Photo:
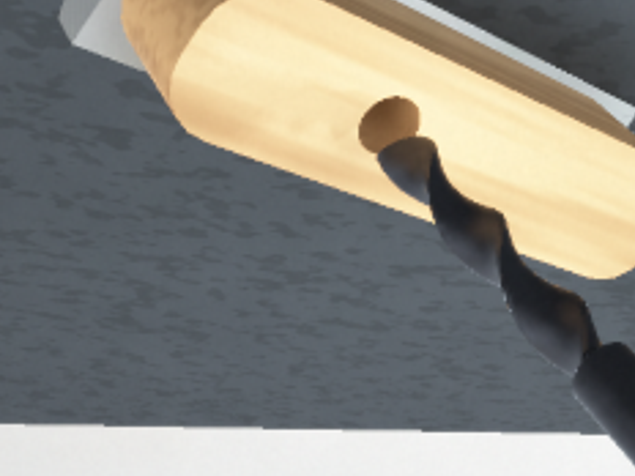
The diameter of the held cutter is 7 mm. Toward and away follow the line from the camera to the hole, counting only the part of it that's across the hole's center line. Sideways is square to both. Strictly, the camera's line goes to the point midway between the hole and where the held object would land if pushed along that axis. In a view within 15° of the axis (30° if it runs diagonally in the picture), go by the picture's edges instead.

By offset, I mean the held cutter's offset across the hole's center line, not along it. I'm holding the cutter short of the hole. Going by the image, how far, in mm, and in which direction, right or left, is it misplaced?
0.7 mm, left
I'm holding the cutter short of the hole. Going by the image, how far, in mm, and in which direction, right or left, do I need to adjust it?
0.7 mm, right
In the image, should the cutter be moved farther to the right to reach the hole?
Yes
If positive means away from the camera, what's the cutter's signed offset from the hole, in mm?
-2.0 mm
